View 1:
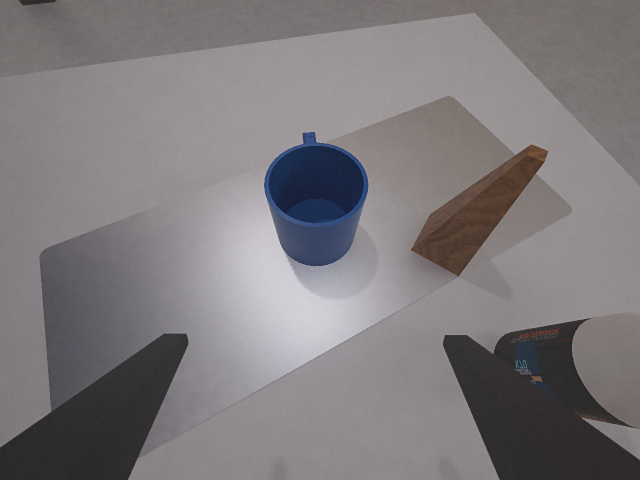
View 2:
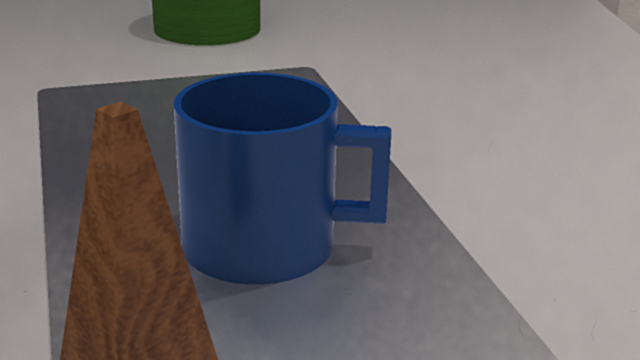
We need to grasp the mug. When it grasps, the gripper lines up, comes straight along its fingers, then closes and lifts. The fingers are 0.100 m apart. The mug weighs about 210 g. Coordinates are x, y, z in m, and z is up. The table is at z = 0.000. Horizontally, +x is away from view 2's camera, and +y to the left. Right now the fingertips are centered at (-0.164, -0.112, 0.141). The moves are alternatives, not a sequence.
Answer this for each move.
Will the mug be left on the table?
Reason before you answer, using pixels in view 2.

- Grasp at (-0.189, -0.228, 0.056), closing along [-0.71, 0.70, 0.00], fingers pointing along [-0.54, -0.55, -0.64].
Open fingertips: (171, 181) and (319, 124)
Their height above the table: 0.056 m
Way in: clear.
The fingers overlap it by 0.045 m from their tips.
Width at the pads: 0.080 m
Once gripped, the pads press on it head-on.
Weight: about 210 g
Center of mass: (268, 186)
The pads can hold that.
Answer: No

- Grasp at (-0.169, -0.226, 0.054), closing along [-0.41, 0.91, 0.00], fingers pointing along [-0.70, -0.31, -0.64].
Open fingertips: (157, 152) and (334, 124)
Their height above the table: 0.054 m
Way in: clear.
The fingers overlap it by 0.032 m from their tips.
Width at the pads: 0.072 m
Once gripped, the pads press on it about 20° from head-on.
Weight: about 210 g
Center of mass: (268, 186)
The pads can hold that.
Answer: No
